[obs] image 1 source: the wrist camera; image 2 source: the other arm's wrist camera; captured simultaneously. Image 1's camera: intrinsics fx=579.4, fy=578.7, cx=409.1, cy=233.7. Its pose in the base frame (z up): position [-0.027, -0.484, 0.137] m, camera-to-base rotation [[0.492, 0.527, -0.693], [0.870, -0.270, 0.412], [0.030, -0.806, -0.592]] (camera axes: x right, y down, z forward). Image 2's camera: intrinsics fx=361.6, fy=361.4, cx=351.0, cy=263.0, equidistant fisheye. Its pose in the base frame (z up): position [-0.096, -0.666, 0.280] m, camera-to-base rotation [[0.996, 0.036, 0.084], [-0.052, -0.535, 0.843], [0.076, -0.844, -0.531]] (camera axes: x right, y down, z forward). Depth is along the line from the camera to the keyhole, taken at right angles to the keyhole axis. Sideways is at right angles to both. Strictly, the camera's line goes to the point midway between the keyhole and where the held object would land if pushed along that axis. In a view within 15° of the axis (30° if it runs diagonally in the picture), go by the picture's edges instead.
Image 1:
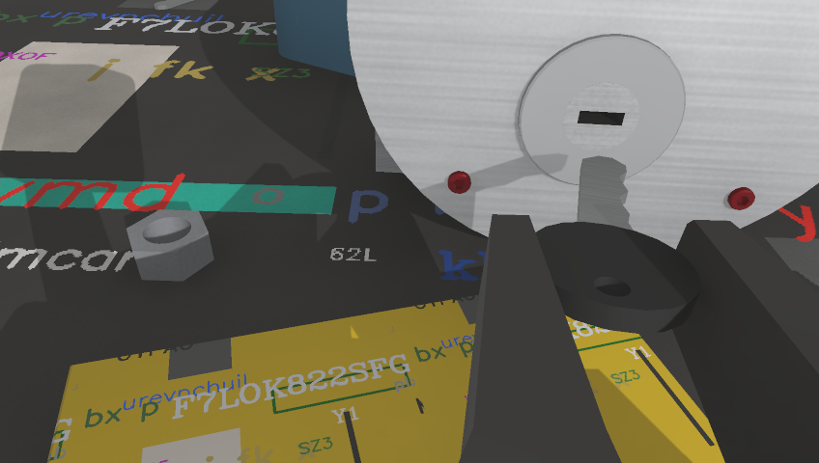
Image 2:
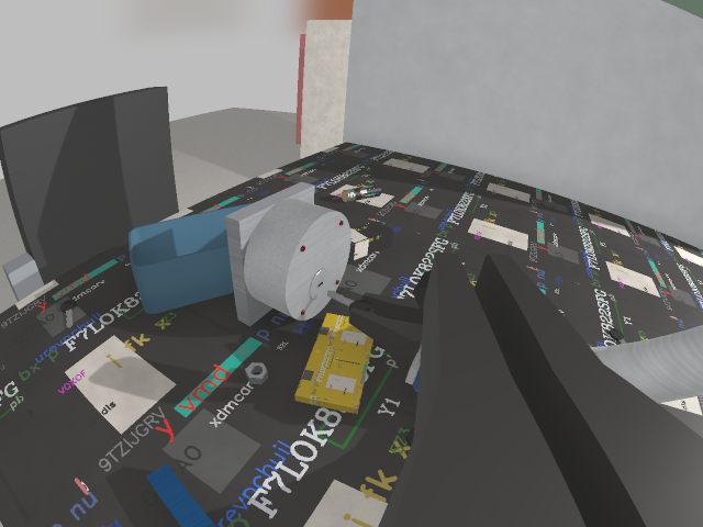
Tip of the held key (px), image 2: (328, 292)
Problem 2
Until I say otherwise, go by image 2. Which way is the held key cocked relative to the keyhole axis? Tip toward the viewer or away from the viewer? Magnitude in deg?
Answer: Away, 15°
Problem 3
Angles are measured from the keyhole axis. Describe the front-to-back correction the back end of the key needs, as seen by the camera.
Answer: Leaning away from the camera
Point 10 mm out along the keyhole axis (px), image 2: (329, 288)
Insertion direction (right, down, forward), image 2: [-0.86, -0.32, 0.39]
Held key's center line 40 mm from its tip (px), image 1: (608, 273)
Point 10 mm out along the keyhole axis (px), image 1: (612, 142)
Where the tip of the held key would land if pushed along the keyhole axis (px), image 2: (320, 288)
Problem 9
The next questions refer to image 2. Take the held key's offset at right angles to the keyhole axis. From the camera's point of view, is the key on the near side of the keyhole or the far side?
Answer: The far side.
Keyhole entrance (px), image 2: (320, 284)
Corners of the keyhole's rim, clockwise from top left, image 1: (579, 110), (625, 112), (621, 125), (577, 123)
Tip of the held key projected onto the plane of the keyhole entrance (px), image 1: (594, 139)
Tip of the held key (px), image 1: (603, 162)
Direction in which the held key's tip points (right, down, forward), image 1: [0.27, -0.44, 0.85]
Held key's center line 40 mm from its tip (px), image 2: (362, 308)
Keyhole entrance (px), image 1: (600, 118)
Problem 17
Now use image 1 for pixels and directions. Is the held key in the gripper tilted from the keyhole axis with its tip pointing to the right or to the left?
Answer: Right
